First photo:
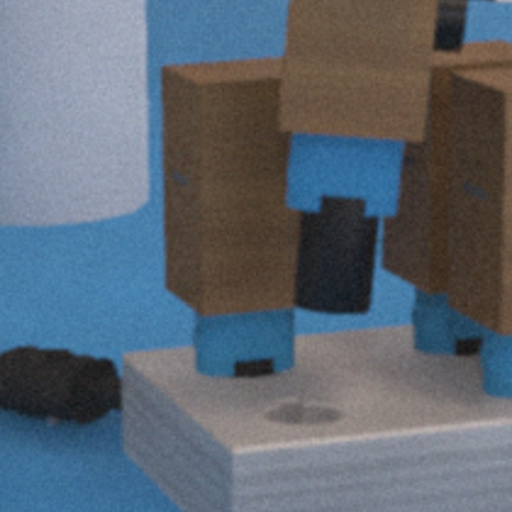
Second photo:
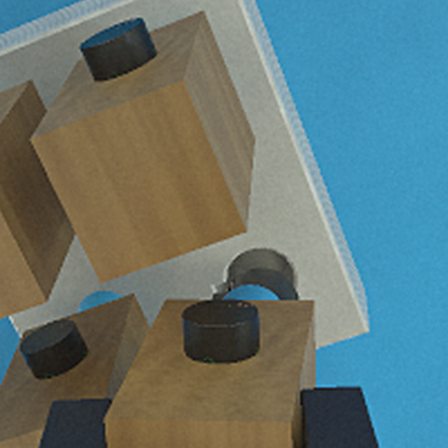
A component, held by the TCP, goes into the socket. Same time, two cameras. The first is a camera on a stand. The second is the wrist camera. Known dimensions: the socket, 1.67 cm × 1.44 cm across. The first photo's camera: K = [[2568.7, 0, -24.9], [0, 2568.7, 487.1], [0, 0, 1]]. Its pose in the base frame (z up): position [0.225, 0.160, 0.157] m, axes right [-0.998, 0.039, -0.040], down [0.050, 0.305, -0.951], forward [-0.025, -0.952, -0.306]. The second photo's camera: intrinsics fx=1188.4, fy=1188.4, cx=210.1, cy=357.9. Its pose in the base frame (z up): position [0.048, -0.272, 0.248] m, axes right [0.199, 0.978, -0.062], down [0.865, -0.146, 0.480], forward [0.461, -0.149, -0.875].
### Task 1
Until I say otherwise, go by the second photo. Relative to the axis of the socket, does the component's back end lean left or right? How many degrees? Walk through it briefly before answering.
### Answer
Tip at [262, 301]
50 mm back along its center line: [228, 415]
If it were straight, that would be at [255, 441]
The difference has a component of 28.5 px left
At about 6.44 px/mm, that's 28.5 / 6.44 = 4.4 mm
Its back end leans asin(4.4 / 50) = 5° that way, so its tip points right
So: 5° left
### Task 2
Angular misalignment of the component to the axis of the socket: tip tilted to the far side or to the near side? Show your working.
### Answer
Tip at [262, 301]
50 mm back along its center line: [228, 415]
If it were straight, that would be at [255, 441]
The difference has a component of 23.5 px to the near side
At about 5.45 px/mm, that's 23.5 / 5.45 = 4.3 mm
Its back end leans asin(4.3 / 50) = 5° that way, so its tip points to the far side
So: Far side
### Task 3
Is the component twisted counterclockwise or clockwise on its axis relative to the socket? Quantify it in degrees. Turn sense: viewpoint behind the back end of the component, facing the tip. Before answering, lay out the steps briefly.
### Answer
Across its tip, its midline runs from [222, 301] to [303, 301]
Matched to the socket, that would run from [225, 313] to [301, 289]
So it's rolled about 19° clockwise
So: 19° clockwise
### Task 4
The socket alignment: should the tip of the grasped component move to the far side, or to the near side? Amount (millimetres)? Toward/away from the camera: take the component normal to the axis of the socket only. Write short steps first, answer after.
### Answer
The second photo: tip at [262, 301], socket at [260, 281]
The first photo: tip at [331, 308], socket at [303, 412]
Let g be the gap along the axis, d the offset away from the second photo's camera, and s the offset to the right in the second photo
s ≈ 0.8 mm
In the second photo it looks 3.8 mm out along the axis: 0.42 g + 0.91 d = 3.8
In the first photo it looks 19.0 mm out along the axis: 0.96 g + 0.02 d - 0.28 s = 19.0
Solving: g = 20.1 mm, d = -5.1 mm
So: 5.1 mm to the far side
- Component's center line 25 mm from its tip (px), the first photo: [344, 171]
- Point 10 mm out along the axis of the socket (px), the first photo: [303, 360]
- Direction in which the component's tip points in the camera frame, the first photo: [-0.06, 0.97, 0.24]
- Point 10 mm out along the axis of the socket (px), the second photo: [258, 302]
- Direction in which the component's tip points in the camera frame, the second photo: [0.15, -0.40, 0.91]
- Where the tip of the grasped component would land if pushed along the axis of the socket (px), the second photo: [265, 258]
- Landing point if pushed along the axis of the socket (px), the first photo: [331, 414]
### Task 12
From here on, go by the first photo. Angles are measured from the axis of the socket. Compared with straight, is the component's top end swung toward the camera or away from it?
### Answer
The top end is swung away from the camera.
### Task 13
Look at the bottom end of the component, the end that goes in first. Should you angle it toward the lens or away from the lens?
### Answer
away
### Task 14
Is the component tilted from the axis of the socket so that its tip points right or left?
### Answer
Left
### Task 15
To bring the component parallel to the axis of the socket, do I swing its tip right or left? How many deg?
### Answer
5° right
